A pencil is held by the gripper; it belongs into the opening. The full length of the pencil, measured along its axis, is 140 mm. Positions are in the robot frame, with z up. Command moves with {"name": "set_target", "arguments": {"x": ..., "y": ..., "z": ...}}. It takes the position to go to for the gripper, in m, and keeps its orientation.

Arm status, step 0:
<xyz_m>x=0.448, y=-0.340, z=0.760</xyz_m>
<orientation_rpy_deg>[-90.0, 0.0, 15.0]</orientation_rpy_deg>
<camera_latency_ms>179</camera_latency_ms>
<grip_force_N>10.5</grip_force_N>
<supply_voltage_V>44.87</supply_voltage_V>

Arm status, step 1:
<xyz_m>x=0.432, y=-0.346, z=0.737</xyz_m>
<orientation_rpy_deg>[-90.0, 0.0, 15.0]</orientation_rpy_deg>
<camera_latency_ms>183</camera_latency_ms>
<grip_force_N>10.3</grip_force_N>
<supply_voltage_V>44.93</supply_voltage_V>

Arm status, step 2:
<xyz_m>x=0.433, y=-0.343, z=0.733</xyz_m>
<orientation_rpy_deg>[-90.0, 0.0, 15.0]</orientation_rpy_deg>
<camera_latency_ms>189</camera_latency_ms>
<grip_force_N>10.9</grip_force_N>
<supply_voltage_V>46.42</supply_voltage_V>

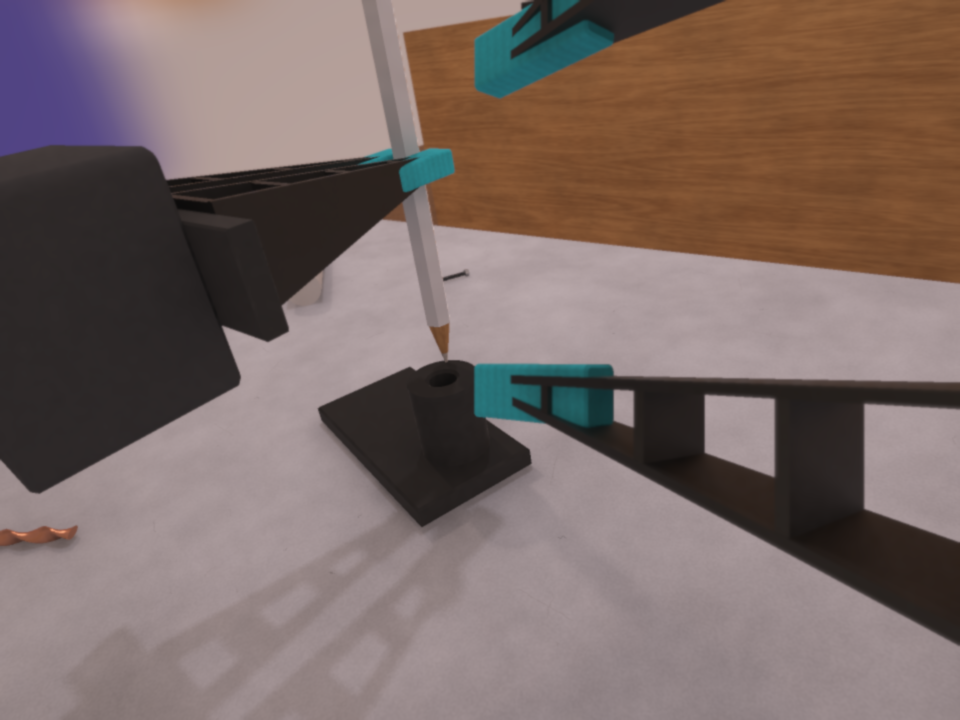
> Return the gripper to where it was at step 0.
{"name": "set_target", "arguments": {"x": 0.448, "y": -0.340, "z": 0.760}}

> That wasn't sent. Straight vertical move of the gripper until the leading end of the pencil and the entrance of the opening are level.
{"name": "set_target", "arguments": {"x": 0.433, "y": -0.343, "z": 0.733}}

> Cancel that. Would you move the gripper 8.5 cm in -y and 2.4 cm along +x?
{"name": "set_target", "arguments": {"x": 0.457, "y": -0.428, "z": 0.733}}
